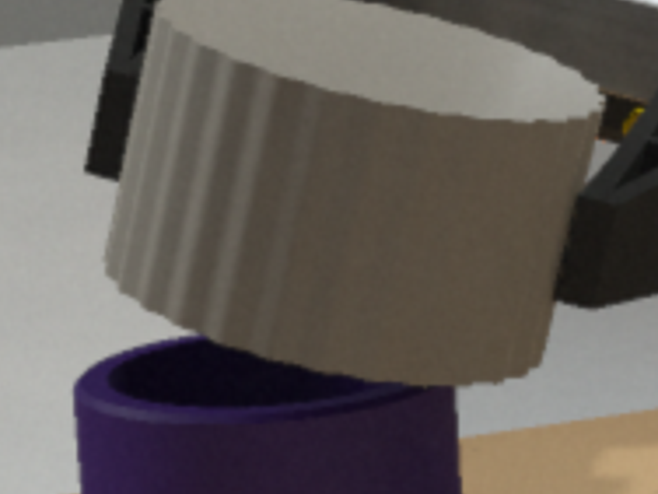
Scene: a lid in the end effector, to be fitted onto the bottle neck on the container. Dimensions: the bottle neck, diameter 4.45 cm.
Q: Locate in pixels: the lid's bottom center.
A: (323, 307)

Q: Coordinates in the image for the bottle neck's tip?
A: (263, 368)

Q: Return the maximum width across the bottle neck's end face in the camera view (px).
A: 367 px

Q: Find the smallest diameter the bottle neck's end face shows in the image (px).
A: 86 px

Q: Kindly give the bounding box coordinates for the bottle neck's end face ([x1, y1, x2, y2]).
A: [80, 325, 446, 414]

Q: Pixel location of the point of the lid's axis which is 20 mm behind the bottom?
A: (361, 141)

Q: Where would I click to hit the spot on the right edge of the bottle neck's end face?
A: (446, 356)

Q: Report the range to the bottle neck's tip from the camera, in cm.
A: 47.6 cm

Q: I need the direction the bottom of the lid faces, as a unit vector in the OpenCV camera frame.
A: [-0.20, 0.93, 0.31]

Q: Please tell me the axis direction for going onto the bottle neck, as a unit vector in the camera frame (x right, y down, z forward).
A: [0.07, 0.96, 0.26]

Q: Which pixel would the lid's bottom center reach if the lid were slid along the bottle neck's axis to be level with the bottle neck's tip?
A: (327, 368)

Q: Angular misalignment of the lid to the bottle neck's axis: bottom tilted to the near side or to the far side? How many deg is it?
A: Far side, 3.5°

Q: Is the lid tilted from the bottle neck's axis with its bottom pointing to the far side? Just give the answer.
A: Yes

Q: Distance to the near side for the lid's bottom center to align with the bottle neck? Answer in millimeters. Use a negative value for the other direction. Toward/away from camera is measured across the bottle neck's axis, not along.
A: -2.2

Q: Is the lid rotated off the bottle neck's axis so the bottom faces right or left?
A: Left

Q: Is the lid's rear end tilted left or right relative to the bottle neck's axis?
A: Right

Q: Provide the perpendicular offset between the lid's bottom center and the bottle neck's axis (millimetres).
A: 7.8 mm
